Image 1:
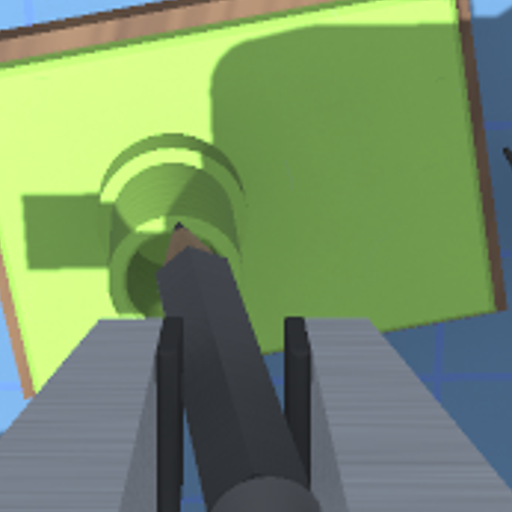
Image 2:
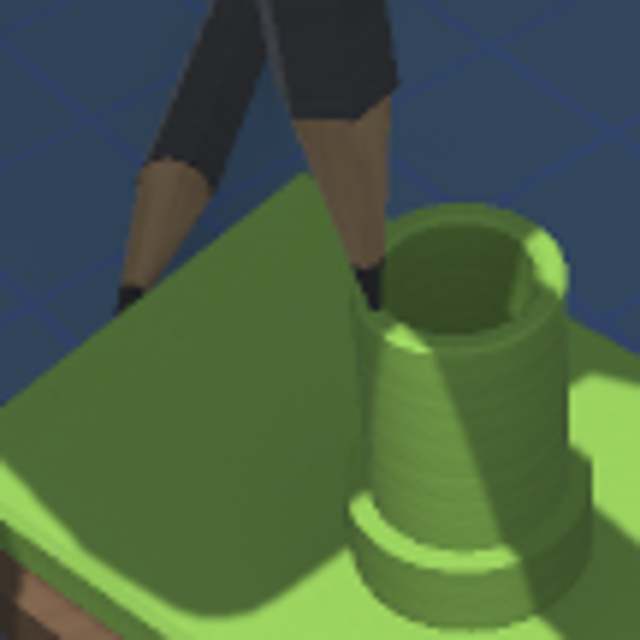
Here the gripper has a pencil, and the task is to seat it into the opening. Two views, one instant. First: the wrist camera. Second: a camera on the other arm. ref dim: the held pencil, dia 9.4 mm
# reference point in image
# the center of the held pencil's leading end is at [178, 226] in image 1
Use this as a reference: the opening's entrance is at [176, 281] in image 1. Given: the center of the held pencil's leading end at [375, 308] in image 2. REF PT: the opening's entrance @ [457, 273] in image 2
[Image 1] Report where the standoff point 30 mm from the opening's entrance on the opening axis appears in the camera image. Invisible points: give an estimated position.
[182, 384]
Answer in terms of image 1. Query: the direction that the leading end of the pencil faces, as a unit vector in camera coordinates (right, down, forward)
[-0.12, -0.27, 0.95]
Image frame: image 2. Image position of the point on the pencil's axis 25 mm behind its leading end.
[330, 48]
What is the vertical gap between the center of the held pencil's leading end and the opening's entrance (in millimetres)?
1.2 mm
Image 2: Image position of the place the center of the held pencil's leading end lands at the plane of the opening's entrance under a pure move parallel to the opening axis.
[376, 318]
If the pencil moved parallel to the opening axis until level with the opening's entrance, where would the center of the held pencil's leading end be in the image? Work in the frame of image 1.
[178, 222]
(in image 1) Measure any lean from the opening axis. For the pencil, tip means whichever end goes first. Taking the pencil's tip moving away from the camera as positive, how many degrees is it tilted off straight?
2°
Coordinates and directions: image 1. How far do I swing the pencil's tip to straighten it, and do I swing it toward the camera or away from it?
2°, toward the camera
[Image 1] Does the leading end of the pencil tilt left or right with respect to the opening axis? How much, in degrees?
Left, 4°
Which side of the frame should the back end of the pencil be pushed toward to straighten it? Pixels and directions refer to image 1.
Left
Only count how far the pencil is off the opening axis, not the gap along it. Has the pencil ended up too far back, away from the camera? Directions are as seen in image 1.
No
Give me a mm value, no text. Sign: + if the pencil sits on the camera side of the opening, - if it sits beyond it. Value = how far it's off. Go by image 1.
7.9
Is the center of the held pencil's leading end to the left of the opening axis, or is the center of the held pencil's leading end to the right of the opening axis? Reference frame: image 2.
Left
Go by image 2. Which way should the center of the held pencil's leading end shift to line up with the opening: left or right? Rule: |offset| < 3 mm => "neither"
Right
